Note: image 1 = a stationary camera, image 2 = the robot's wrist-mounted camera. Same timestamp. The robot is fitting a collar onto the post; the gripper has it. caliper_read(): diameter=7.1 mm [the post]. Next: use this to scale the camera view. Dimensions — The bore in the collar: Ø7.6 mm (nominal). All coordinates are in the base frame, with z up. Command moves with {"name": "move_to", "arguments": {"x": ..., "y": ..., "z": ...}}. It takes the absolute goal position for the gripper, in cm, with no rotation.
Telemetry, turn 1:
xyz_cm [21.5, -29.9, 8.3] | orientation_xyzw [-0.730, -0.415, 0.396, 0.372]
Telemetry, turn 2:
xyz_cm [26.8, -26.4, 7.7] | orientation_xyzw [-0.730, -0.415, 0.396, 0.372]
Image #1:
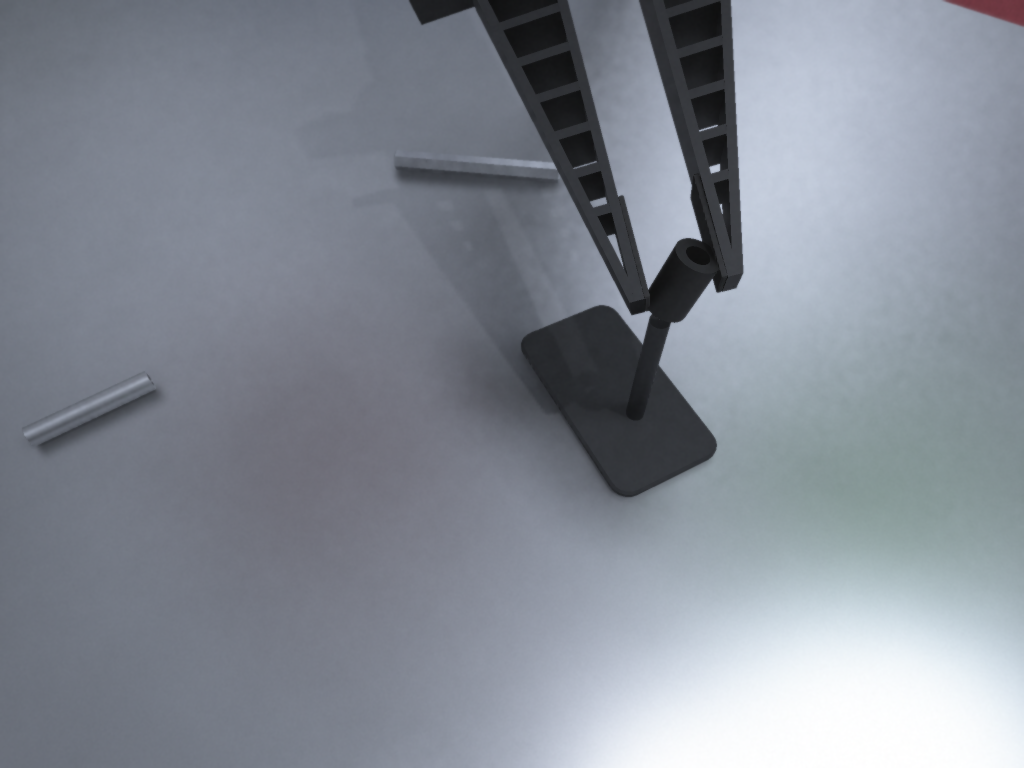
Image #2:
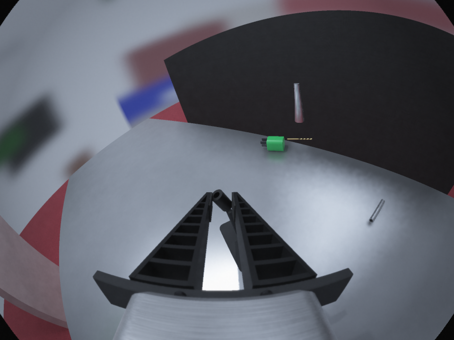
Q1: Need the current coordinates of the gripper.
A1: [26.8, -26.4, 7.7]

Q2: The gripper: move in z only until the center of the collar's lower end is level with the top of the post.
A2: {"name": "move_to", "arguments": {"x": 26.8, "y": -26.4, "z": 6.9}}

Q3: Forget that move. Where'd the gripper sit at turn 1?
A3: [21.5, -29.9, 8.3]
